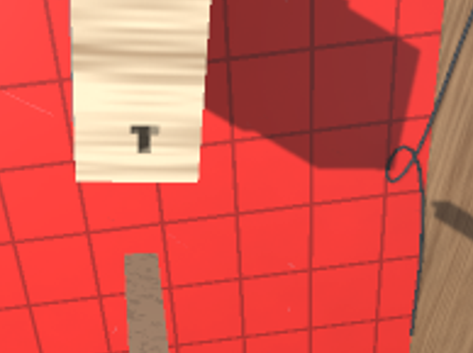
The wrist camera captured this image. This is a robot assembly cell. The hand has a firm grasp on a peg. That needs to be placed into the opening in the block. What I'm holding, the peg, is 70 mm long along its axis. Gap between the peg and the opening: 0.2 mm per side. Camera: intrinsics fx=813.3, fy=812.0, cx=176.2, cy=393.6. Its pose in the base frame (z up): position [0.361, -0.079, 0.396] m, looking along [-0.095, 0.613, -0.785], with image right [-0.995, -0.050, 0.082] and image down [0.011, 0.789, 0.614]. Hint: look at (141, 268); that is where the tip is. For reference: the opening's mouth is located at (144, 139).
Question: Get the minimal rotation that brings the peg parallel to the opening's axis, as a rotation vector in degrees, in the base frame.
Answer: [1, 0, 0]

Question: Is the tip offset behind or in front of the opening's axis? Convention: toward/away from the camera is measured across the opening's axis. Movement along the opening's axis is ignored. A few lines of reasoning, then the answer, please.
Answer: Tip at (141, 268), opening at (144, 139)
Gap along the axis ≈ 59.7 mm
Pushed straight in, it lands at (131, 167)
Its miss has a component of 26.1 px away from the viewer
Scale that way ≈ 3.36 px/mm
Offset = 26.1 / 3.36 = 7.8 mm
Answer: behind

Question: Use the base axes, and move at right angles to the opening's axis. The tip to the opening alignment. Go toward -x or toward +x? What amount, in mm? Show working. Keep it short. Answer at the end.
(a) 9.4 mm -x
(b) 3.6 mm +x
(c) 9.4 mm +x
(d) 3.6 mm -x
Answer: Move to the right ≈ 4.7 mm, along [-0.99, -0.13, 0.00]
Move away from the viewer ≈ -7.8 mm, along [-0.13, 0.99, 0.00]
x: 4.7 × -0.99 + -7.8 × -0.13 = -3.6 mm
Answer: d

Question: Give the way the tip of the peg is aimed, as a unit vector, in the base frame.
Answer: [-0.01, -0.02, -1.00]

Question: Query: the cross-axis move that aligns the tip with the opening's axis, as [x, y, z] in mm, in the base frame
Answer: [-3.7, -8.3, 0.0]

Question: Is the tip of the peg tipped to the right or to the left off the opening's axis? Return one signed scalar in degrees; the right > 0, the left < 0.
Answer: 0

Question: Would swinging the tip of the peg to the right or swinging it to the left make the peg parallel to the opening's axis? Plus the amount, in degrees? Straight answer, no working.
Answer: 0°

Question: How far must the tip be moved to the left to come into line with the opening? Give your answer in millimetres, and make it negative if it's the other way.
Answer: -4.7

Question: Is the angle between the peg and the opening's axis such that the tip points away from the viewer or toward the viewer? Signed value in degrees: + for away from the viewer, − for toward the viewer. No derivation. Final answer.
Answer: -1

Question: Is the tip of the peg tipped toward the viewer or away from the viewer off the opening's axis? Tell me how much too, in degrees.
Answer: toward, 1°
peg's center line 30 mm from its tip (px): (147, 342)
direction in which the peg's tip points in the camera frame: [-0.08, -0.63, 0.77]
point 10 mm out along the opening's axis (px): (146, 152)
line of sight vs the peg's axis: 30°
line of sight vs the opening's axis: 21°
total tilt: 1°
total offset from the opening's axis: 9.1 mm
